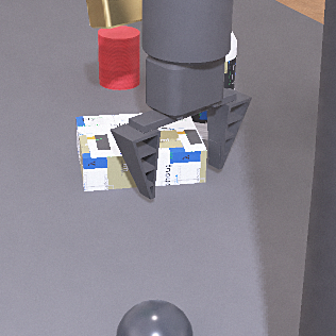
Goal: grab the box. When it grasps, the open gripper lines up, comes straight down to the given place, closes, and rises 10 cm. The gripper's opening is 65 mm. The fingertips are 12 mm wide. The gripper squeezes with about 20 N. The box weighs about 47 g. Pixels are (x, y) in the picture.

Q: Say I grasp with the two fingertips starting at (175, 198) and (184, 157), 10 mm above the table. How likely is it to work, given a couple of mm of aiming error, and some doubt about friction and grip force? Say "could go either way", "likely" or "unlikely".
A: unlikely
